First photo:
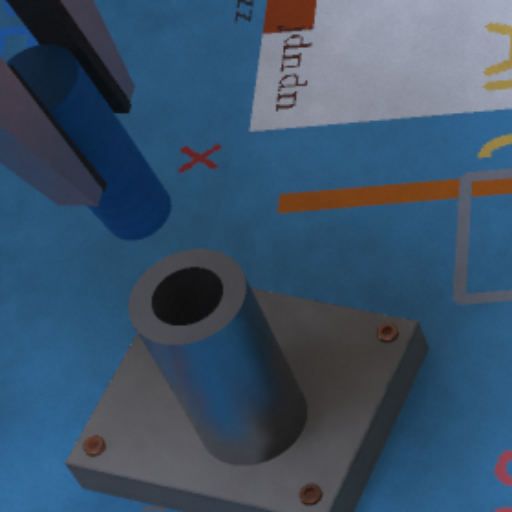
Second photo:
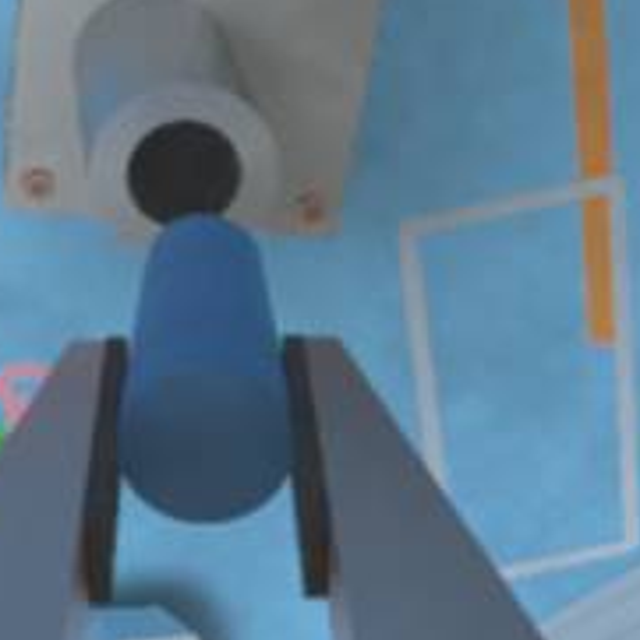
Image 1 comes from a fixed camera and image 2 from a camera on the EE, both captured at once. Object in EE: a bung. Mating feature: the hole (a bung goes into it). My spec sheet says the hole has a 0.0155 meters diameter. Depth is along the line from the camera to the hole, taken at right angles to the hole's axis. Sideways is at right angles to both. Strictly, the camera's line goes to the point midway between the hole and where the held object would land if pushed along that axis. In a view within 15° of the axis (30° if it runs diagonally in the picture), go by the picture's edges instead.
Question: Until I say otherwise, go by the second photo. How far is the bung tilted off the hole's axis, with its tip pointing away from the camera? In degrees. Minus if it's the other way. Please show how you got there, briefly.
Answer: If it were straight, the bung would be seen about 26° from end-on
It's seen about 22° from end-on
Its tail end leans 26 - 22 = 4° nearer to the camera, so its tip points further from the camera
So: 4
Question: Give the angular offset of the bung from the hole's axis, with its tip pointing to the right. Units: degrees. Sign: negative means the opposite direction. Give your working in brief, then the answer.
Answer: Tip at (203,269)
30 mm back along its center line: (205,383)
If it were straight, that would be at (240,397)
The difference has a component of 29.6 px to the left
At about 10.15 px/mm, that's 29.6 / 10.15 = 2.9 mm
Its tail end leans asin(2.9 / 30) = 6° that way, so its tip points to the right
So: 6
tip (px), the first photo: (138,211)
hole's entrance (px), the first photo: (187,296)
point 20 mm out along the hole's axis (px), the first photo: (155,237)
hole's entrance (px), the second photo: (184,175)
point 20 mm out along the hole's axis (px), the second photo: (201,236)
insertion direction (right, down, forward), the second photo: [-0.13, -0.49, 0.86]
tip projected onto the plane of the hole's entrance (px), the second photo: (177,176)
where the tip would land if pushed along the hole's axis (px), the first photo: (186,299)
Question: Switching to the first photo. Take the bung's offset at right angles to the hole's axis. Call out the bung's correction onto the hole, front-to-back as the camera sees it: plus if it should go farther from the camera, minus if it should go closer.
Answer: +0.7 mm
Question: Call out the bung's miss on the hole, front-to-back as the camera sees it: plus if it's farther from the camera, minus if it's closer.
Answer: -0.7 mm
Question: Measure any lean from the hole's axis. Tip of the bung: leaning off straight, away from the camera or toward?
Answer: Away
